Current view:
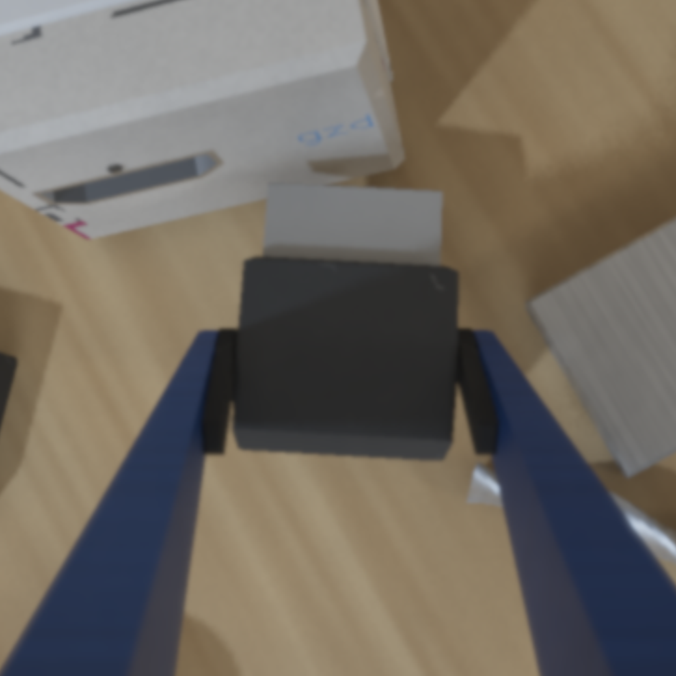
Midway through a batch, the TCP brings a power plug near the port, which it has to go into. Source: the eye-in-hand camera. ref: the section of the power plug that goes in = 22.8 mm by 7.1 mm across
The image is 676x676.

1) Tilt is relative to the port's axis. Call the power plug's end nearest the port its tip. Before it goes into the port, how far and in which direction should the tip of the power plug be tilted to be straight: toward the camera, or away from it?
9° toward the camera
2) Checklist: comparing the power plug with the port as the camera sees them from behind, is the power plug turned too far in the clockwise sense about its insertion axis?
Yes
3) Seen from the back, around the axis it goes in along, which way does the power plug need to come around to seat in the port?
Counterclockwise
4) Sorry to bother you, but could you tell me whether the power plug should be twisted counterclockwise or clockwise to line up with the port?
Counterclockwise
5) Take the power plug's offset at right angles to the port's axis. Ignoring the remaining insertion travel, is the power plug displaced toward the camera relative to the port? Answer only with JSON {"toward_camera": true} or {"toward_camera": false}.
{"toward_camera": false}
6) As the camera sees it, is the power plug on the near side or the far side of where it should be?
the far side
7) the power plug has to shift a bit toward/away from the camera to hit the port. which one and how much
toward, 1.1 mm
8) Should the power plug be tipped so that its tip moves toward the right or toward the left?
Its tip should move toward the left.
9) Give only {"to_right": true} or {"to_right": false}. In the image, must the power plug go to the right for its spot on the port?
{"to_right": false}
